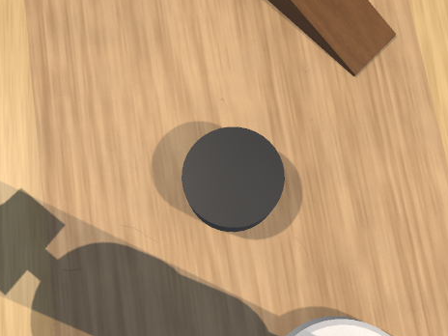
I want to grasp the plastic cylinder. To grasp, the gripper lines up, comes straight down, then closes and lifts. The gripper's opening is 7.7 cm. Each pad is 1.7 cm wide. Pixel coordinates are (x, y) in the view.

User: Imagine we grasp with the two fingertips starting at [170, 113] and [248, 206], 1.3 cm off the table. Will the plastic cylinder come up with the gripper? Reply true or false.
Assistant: false
